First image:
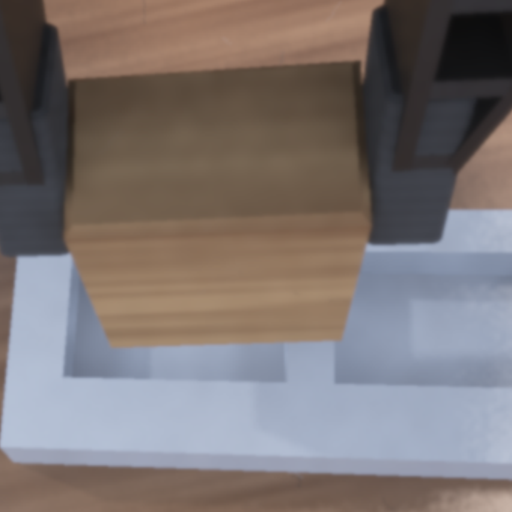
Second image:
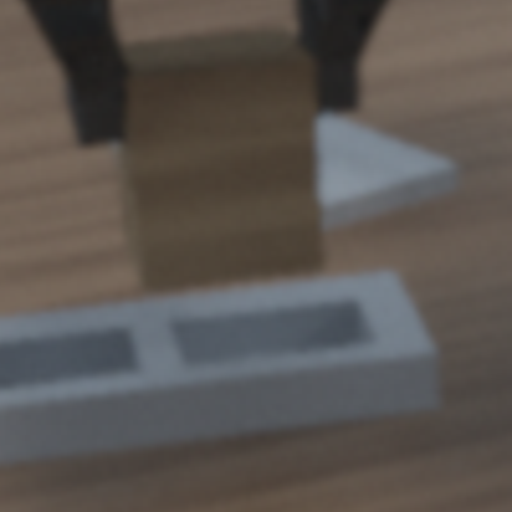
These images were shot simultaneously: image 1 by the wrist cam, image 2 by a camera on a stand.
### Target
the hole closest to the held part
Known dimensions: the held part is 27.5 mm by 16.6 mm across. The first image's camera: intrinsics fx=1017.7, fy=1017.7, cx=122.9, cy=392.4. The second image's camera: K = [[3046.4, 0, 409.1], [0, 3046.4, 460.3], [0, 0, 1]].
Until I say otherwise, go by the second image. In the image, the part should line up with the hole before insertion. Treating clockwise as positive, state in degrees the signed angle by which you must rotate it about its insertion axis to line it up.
+3°

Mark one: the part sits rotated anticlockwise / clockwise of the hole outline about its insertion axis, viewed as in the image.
anticlockwise

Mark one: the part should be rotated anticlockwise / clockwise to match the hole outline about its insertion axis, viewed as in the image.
clockwise

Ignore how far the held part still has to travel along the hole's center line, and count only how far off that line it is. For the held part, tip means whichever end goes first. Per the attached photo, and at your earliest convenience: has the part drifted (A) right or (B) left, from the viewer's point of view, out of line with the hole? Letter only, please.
B
